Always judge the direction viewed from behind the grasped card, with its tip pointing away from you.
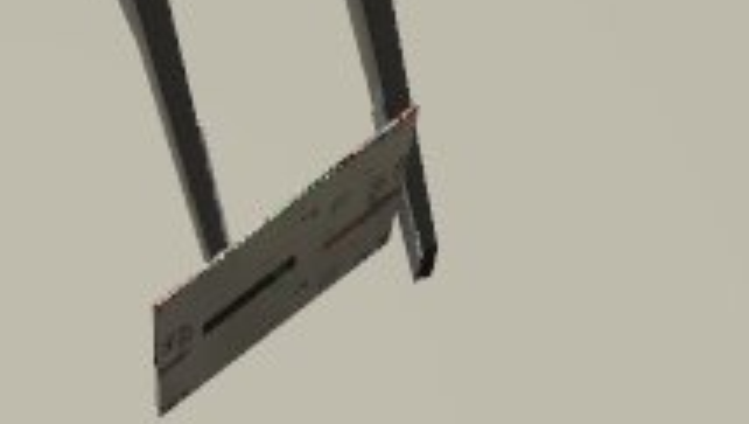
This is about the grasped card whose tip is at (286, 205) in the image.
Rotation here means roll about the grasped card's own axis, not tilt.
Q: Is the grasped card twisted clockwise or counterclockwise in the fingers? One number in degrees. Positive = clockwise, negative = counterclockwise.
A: 25
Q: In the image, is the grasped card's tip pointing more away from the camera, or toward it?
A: toward
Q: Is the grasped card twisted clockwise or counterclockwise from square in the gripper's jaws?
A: clockwise
